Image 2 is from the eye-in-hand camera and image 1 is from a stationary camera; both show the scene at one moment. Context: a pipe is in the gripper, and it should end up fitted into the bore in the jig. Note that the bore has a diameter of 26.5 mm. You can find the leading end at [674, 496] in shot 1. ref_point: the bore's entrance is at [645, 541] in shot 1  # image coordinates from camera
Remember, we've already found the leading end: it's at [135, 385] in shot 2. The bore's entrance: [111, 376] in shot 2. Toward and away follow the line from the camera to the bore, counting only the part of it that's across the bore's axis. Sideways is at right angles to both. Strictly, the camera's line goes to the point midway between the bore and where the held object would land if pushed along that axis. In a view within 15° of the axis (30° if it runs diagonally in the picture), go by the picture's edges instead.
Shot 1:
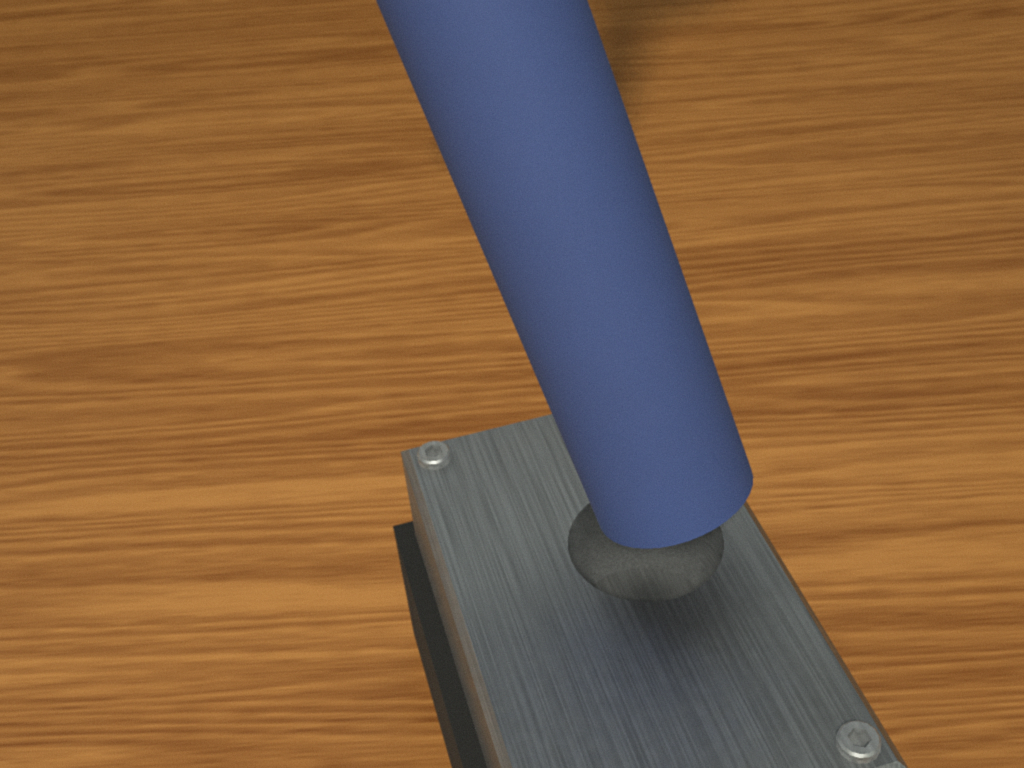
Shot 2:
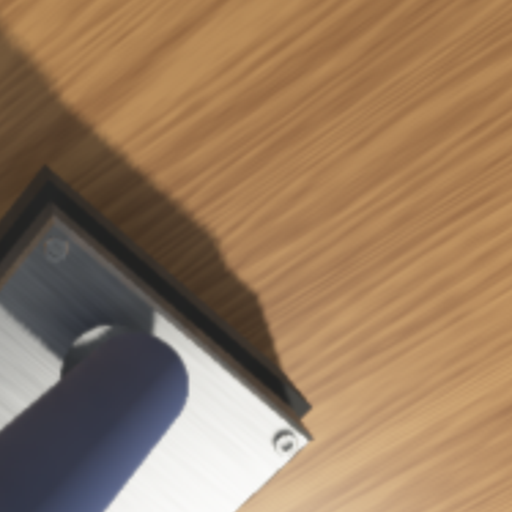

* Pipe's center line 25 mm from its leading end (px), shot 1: [625, 368]
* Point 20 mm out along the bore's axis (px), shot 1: [645, 456]
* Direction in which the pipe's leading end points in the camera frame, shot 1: [0.36, 0.83, 0.43]
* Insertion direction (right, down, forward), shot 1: [0.07, 0.76, 0.65]
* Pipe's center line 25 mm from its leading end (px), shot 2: [106, 415]
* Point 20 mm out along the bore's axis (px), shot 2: [119, 400]
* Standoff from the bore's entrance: 12.2 mm
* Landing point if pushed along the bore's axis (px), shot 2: [130, 370]
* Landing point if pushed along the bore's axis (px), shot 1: [673, 546]
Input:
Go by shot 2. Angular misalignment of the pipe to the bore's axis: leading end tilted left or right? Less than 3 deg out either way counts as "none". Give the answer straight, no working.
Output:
Right
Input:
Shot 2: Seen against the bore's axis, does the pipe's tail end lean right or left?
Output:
Left
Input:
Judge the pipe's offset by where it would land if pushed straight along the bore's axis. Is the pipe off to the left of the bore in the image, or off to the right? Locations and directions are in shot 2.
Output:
It's off to the right.
